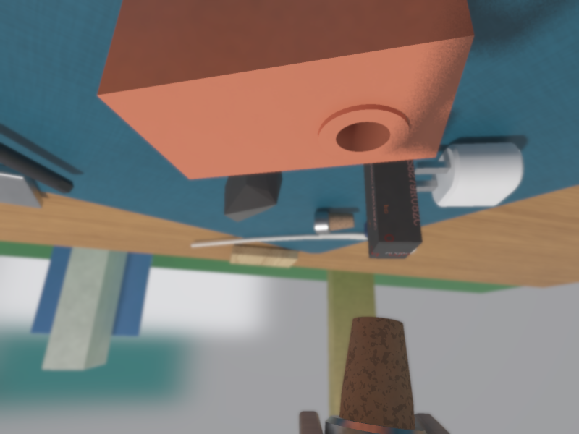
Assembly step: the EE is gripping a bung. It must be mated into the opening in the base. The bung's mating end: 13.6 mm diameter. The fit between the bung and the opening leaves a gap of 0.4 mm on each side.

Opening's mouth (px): [362, 137]
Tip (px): [377, 321]
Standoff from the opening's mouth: 48.1 mm
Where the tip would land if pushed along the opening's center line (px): [365, 129]
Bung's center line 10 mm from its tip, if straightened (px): [380, 373]
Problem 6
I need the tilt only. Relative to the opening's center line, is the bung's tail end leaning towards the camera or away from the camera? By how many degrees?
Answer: 7° towards
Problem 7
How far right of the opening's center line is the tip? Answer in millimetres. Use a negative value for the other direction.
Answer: 0.9
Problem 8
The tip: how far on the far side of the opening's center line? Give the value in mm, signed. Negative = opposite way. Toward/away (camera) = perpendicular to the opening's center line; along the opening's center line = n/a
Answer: -3.8
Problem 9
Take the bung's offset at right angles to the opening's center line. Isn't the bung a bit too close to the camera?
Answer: Yes
